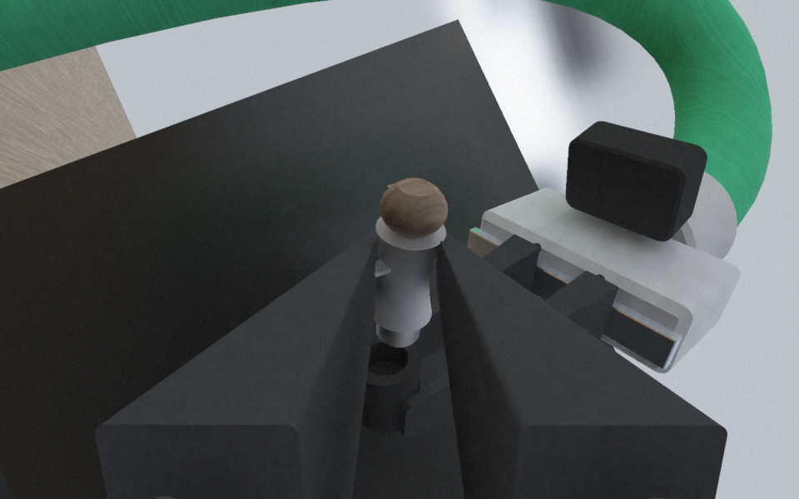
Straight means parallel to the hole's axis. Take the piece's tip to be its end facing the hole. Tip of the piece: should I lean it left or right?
Right.

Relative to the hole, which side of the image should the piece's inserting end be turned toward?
Right

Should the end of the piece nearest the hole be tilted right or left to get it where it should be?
right

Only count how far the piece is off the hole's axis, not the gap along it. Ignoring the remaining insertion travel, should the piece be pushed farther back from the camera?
Yes.

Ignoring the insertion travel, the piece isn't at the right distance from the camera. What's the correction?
Move it farther from the camera.

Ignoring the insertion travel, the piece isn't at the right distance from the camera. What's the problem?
It's too close to the camera.

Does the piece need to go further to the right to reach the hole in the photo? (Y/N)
N

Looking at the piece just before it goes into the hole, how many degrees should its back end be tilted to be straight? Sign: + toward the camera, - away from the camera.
-4°

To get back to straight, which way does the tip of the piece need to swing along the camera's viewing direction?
Toward the camera
